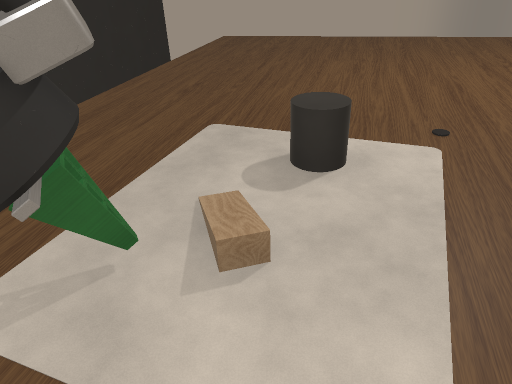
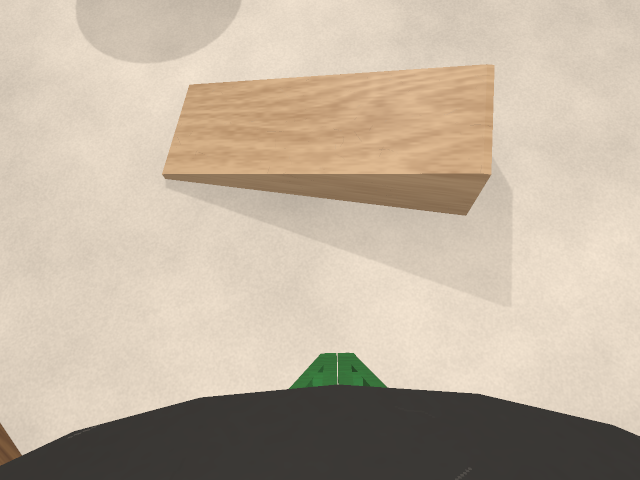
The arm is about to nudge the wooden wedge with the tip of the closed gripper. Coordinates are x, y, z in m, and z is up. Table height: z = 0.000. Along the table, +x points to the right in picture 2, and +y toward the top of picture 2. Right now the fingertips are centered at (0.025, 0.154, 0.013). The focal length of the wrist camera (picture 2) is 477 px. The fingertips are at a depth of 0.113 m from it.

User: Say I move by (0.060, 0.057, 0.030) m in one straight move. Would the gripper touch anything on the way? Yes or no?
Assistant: No

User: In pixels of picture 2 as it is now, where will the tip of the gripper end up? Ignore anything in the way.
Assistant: (612, 87)

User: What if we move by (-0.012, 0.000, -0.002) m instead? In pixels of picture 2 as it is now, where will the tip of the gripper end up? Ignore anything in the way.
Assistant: (289, 372)

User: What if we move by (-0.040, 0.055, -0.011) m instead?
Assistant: (202, 187)
